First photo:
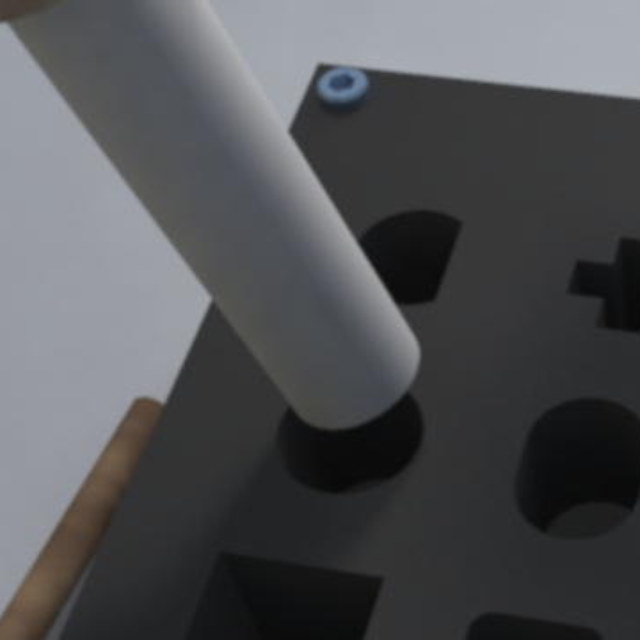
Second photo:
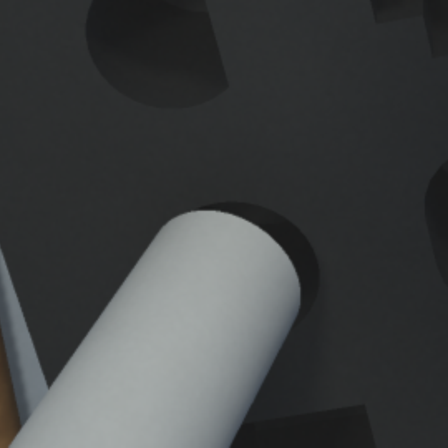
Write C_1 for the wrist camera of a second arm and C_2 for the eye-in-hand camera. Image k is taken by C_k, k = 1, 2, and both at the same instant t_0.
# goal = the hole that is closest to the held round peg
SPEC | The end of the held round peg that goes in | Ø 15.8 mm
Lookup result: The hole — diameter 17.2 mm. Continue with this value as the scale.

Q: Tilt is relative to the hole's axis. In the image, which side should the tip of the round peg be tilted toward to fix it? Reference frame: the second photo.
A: Left
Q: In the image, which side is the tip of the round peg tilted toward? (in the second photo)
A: Right
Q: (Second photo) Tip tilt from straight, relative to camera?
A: 6.8° toward the camera.
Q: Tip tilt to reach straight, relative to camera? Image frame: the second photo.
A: 6.8° away from the camera.
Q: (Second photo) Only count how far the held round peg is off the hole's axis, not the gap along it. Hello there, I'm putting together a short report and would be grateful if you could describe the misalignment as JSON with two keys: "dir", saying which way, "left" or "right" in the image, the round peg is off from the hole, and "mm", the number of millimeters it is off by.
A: {"dir": "left", "mm": 1.0}
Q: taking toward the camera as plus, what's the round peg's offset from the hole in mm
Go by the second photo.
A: +3.8 mm
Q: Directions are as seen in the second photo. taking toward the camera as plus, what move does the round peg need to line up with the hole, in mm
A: -3.8 mm
